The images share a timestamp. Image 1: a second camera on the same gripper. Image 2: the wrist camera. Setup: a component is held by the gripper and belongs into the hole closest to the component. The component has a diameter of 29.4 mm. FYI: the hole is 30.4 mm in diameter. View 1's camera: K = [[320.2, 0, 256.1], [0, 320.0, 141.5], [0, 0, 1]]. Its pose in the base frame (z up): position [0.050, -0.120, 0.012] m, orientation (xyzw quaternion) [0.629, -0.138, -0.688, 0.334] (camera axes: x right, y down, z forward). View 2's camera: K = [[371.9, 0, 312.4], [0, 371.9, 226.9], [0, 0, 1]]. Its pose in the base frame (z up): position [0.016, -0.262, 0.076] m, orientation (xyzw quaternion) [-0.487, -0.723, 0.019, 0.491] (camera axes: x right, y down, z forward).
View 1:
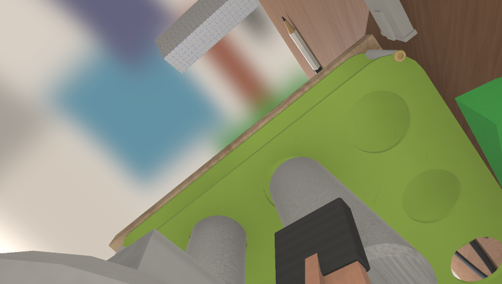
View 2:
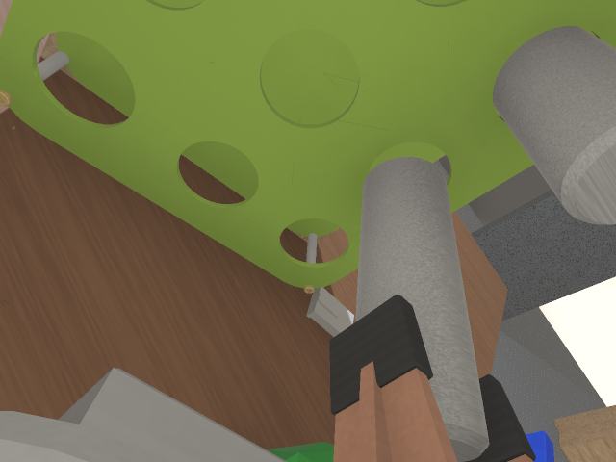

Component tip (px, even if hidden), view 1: (298, 184)
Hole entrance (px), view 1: (293, 185)
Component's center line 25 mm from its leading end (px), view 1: (312, 204)
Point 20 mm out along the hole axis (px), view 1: (299, 204)
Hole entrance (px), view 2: (408, 178)
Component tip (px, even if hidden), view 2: (403, 185)
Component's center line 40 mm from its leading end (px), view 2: (408, 277)
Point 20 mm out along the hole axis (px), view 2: (417, 214)
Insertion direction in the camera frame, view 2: [0.04, -0.68, 0.73]
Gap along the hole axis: 2.3 mm
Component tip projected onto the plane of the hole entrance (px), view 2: (402, 181)
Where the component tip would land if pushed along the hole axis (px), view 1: (298, 182)
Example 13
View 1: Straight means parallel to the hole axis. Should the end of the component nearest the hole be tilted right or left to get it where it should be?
right
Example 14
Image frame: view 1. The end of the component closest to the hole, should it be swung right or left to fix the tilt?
It should be swung right.
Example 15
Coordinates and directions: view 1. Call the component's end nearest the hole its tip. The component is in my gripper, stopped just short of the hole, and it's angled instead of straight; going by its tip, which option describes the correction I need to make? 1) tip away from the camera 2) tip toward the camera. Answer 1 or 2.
2
